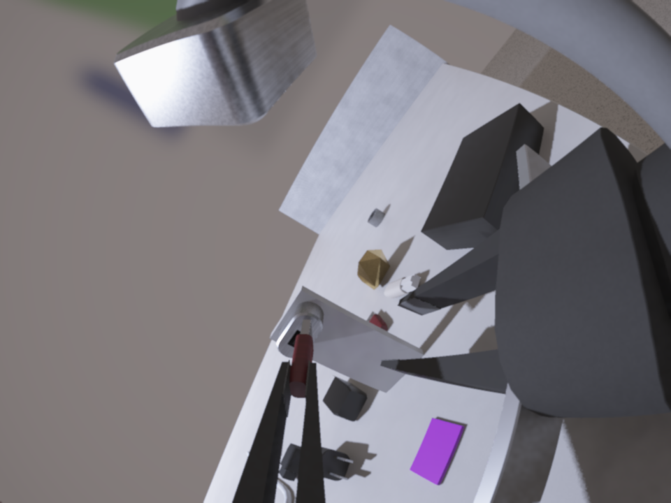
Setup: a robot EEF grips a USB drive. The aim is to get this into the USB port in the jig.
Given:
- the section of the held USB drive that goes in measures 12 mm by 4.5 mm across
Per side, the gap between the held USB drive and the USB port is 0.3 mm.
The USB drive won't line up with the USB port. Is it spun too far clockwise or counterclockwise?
It's spun 32° too far counterclockwise.
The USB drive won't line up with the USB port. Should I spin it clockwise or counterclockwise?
Spin it 32° clockwise.
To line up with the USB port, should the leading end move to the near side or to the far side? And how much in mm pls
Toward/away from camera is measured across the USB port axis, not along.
Far side, 13 mm
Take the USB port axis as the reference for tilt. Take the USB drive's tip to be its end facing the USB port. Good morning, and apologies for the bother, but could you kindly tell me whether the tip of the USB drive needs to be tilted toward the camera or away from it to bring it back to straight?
Away
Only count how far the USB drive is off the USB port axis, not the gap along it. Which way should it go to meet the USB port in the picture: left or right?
Left
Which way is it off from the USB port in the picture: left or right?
Right
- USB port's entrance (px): [295, 338]
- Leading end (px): [307, 327]
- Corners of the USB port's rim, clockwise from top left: [297, 329], [305, 333], [294, 348], [286, 344]
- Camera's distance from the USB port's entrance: 17.1 cm
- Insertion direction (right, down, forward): [0.02, -0.34, 0.94]
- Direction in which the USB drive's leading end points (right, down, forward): [0.03, -0.48, 0.88]
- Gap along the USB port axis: 5 mm
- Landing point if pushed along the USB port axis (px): [308, 322]
